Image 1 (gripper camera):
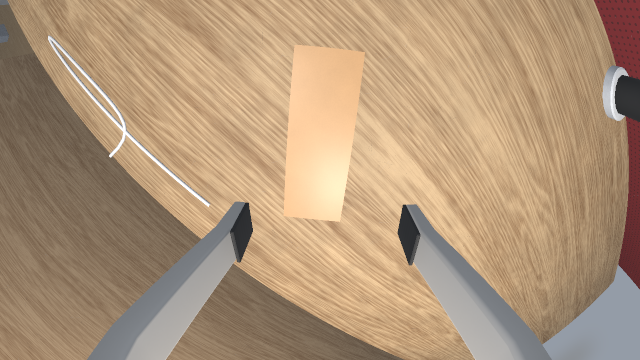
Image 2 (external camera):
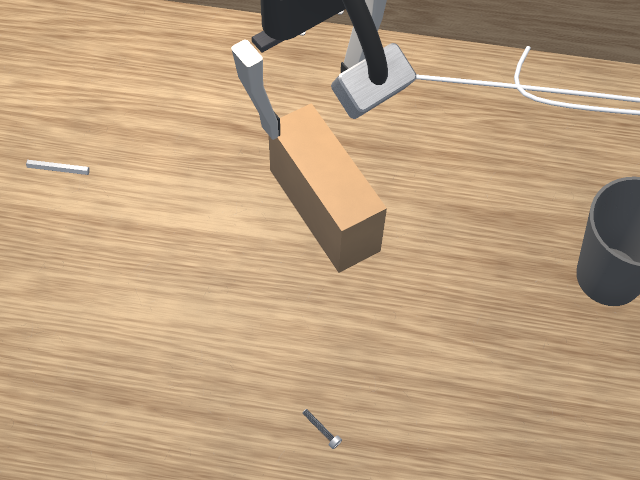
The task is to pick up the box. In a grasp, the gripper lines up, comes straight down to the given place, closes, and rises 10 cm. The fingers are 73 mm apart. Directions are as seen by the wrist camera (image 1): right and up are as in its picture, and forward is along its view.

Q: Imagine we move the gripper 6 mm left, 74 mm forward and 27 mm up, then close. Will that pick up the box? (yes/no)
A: yes

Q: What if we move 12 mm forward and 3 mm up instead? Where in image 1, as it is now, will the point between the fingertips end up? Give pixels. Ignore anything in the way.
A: (324, 210)

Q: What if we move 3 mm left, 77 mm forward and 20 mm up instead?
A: (319, 177)

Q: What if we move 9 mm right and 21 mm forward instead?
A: (341, 213)
